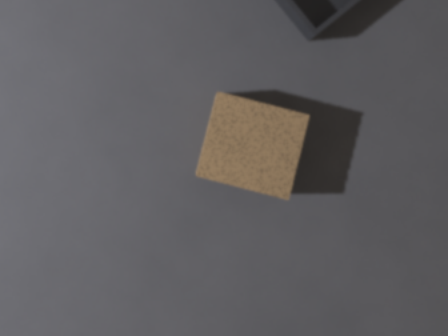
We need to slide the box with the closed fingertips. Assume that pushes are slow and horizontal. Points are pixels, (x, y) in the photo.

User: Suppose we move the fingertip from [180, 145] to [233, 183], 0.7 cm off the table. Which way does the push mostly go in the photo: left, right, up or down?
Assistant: right

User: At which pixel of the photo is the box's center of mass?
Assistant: [250, 144]

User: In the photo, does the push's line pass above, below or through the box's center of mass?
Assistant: Below it

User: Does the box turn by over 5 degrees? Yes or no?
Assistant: Yes
